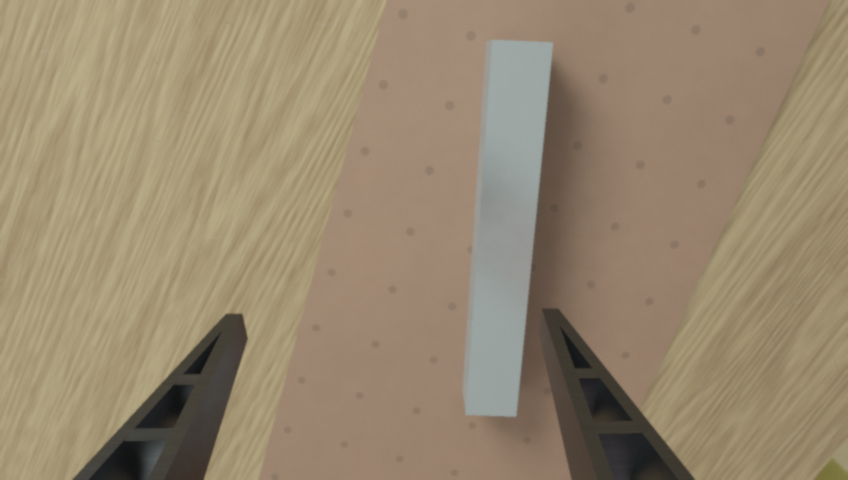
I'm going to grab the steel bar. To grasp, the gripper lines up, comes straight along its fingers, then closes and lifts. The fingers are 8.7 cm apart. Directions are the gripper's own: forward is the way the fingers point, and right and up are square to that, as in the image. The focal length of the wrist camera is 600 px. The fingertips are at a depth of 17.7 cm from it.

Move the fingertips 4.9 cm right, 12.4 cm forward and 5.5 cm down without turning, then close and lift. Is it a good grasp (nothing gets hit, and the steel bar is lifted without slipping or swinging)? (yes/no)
yes
